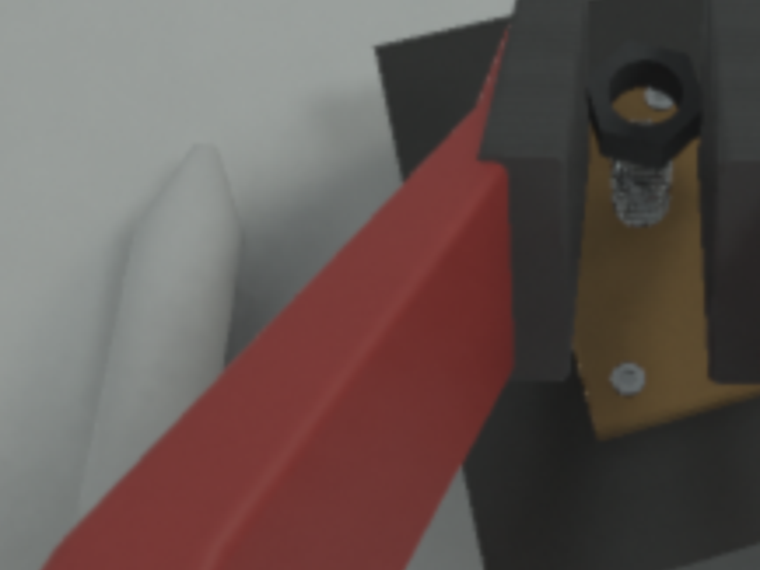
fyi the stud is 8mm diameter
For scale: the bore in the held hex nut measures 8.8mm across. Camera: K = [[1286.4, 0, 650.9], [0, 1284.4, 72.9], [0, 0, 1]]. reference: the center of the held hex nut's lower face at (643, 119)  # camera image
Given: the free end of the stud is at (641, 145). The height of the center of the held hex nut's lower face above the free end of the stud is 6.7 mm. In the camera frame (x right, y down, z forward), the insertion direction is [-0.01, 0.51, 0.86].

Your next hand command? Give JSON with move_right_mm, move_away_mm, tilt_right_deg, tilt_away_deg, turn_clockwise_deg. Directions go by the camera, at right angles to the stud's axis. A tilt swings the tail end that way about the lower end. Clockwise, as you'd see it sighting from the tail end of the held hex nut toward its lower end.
{"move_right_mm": -0.2, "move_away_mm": -0.1, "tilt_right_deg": -1, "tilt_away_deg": -1, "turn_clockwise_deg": 0}
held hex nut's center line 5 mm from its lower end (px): (645, 99)
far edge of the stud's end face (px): (642, 119)
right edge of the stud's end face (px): (672, 146)
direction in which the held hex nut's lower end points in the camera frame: [-0.04, 0.52, 0.85]
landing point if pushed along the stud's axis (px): (643, 145)
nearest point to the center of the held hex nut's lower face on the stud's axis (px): (642, 120)
